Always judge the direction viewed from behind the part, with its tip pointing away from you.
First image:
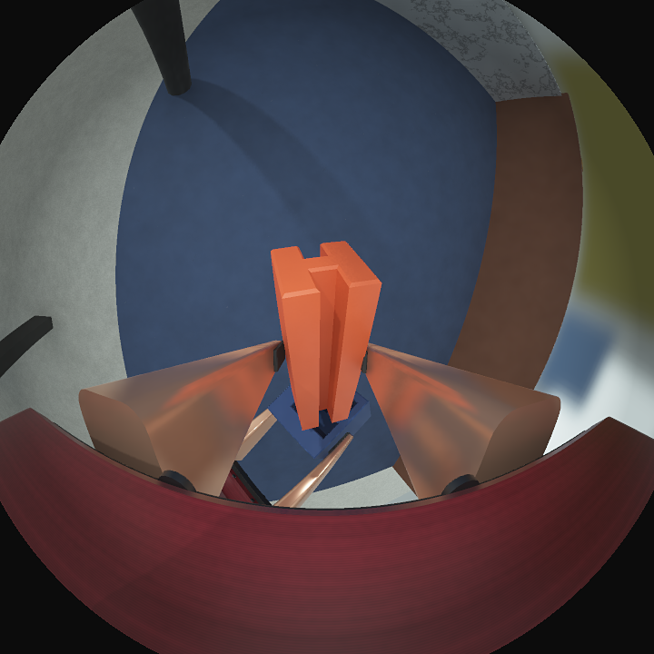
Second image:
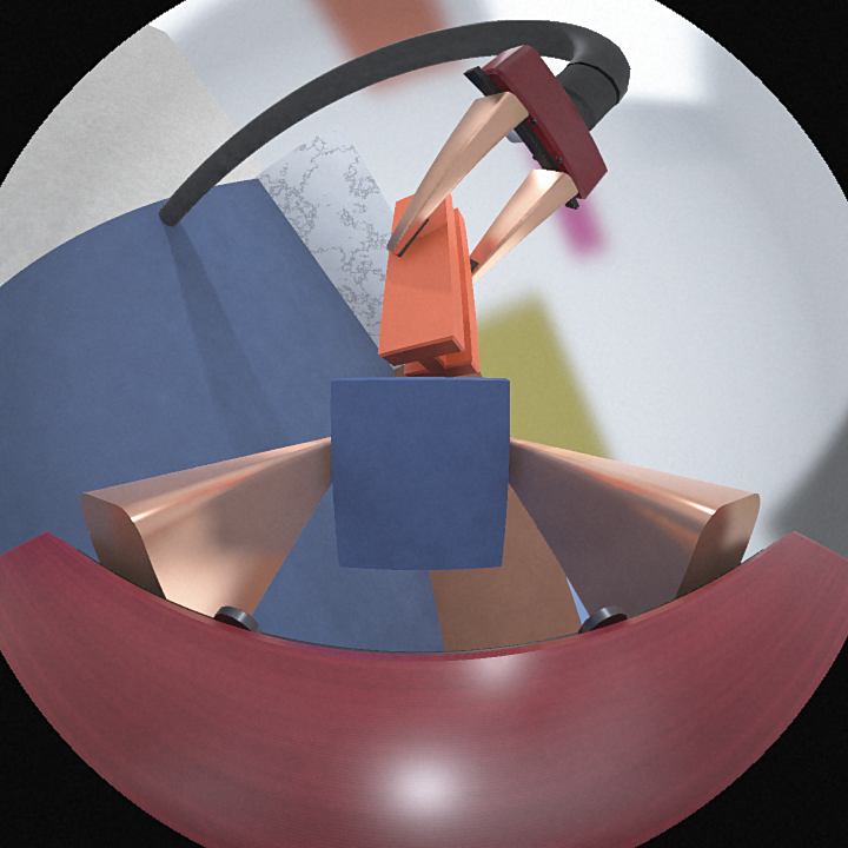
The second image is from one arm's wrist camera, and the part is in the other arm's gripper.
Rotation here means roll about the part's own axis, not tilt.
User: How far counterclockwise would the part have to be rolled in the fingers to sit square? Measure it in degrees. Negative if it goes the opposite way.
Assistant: -17
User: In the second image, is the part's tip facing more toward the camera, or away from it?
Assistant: toward
